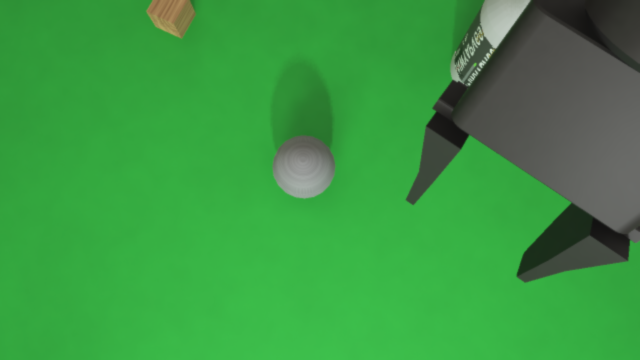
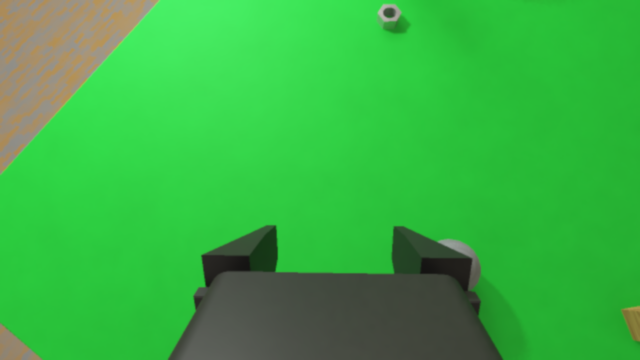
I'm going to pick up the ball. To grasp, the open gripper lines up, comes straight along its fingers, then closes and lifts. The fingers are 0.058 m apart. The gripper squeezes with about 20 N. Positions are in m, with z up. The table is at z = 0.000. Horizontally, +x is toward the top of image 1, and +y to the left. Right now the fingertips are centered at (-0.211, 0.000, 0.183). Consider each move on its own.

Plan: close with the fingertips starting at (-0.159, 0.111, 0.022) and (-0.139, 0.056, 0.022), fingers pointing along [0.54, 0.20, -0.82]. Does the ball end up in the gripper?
Yes

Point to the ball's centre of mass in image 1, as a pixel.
(303, 166)

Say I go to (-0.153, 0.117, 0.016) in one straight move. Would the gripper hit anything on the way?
Yes
